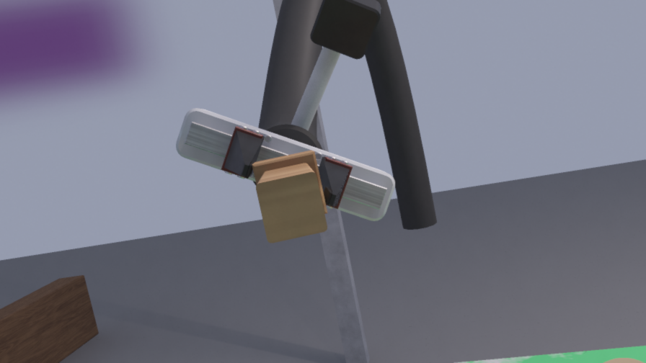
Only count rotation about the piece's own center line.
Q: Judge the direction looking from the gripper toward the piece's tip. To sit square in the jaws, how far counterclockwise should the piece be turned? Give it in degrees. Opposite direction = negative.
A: 31

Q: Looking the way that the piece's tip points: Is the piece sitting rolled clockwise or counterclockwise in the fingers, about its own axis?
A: Clockwise

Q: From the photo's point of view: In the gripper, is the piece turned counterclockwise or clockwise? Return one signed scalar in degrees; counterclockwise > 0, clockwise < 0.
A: 31

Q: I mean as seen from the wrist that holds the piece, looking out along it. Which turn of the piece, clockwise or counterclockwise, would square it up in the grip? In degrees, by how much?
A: Counterclockwise, 31 degrees
